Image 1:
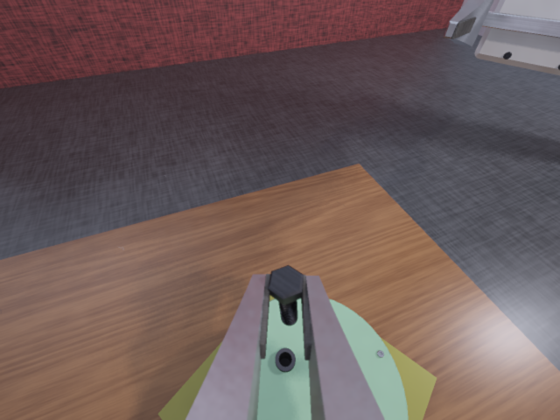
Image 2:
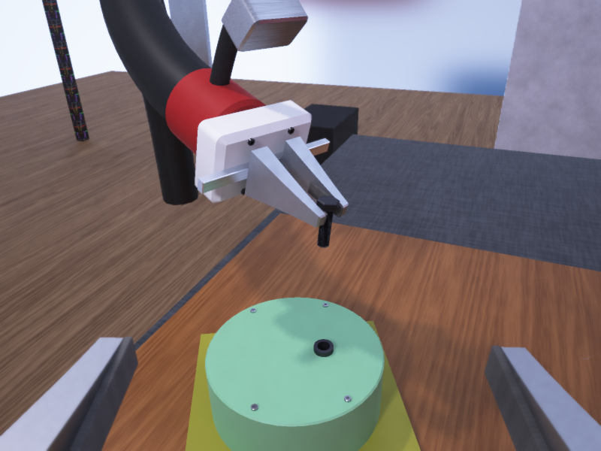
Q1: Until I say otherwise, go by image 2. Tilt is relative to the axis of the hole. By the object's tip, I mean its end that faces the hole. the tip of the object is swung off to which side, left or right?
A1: left
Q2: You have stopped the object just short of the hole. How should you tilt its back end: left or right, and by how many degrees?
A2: Left, 6°
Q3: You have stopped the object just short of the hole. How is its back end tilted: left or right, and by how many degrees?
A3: Right, 6°
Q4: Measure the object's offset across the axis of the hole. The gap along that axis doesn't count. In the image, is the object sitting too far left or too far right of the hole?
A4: Left
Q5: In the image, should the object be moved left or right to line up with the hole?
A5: Right
